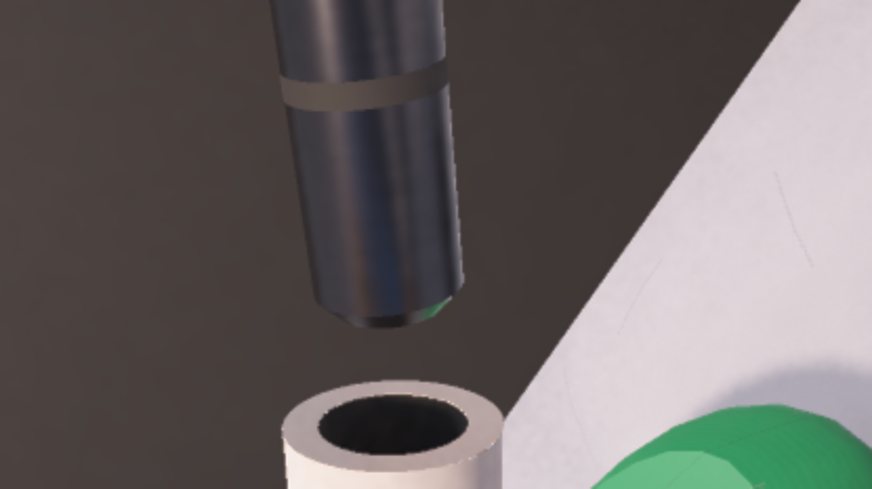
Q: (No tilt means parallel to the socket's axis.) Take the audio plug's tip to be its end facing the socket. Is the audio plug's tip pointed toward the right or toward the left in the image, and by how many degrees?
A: Toward the right, 4.3°
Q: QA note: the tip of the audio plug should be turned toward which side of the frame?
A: Left
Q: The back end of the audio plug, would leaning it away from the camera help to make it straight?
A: Yes
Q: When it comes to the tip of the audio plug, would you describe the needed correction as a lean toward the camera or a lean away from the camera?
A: Toward
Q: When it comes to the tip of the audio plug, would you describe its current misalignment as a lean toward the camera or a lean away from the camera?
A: Away
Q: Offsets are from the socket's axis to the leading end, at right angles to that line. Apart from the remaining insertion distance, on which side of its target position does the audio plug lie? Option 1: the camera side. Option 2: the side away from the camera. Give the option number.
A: 2
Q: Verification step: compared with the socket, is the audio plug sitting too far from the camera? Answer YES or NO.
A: YES
